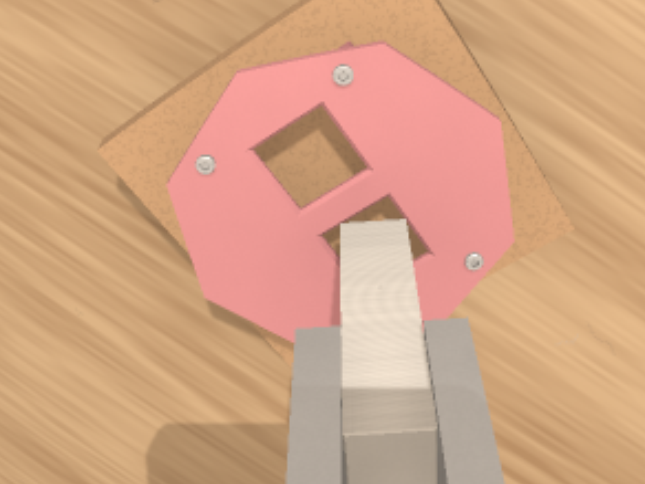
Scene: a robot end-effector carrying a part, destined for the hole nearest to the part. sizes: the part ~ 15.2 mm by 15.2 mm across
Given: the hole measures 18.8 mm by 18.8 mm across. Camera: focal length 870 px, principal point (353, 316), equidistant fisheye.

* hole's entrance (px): (376, 246)
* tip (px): (374, 249)
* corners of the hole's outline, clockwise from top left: (320, 238), (388, 198), (430, 255), (364, 292)
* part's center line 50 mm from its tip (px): (385, 380)
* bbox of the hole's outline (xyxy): [320, 198, 430, 292]
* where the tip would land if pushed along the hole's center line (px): (373, 243)
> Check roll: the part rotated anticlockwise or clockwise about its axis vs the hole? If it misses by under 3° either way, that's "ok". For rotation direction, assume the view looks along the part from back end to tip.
clockwise
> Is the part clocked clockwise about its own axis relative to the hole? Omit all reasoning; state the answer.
yes
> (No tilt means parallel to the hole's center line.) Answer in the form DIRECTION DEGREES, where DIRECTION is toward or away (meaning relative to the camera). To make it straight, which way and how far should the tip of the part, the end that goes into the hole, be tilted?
toward 2
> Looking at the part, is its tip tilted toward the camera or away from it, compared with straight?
away
